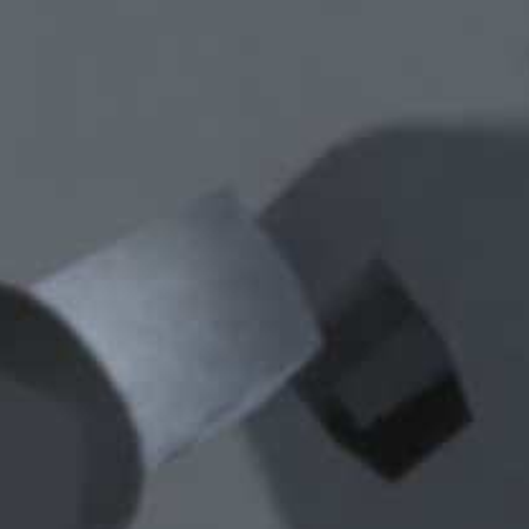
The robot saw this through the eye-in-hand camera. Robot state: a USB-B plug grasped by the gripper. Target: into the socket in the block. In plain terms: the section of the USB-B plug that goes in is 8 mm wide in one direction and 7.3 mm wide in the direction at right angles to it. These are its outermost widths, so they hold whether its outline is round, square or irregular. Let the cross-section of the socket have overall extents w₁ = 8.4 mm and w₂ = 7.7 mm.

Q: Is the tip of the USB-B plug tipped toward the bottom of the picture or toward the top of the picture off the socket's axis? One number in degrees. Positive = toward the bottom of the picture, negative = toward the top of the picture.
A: -1
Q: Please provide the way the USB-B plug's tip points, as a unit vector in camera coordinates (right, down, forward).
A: [0.59, -0.45, 0.67]
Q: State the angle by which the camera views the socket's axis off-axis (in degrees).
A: 42°
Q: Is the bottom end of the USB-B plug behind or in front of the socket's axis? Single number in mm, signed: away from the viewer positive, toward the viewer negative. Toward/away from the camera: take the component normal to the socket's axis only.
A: 0.7
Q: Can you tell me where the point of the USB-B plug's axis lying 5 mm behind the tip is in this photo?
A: (156, 350)
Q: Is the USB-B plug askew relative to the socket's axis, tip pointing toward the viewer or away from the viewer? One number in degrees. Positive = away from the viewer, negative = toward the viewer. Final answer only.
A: -5
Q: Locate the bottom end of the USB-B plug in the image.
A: (239, 302)
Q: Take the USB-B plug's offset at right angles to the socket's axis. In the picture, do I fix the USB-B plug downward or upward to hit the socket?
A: Fix it downward in the picture.
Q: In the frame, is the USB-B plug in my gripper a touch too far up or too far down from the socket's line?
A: up
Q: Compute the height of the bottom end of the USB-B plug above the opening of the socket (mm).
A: 4.1 mm
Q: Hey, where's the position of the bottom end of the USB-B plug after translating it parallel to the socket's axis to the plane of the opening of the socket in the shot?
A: (299, 269)
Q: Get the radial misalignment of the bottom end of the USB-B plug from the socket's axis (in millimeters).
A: 5.7 mm
